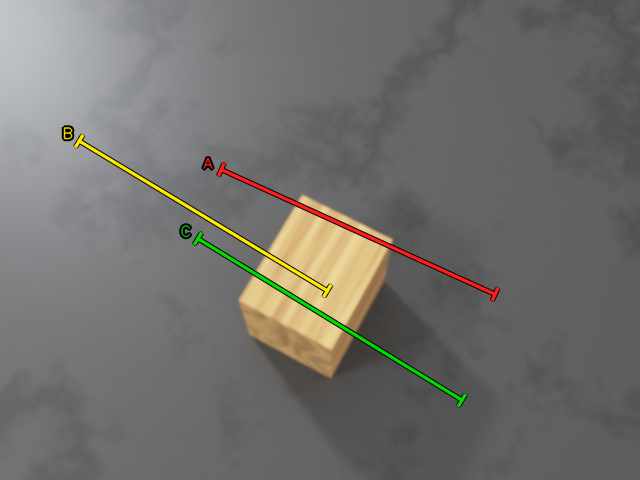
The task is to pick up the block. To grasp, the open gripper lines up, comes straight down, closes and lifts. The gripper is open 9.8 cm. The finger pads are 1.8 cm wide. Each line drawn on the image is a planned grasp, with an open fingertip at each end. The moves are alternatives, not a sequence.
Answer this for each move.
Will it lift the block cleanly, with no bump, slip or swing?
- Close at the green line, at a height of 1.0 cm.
Yes.
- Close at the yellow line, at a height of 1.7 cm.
No.
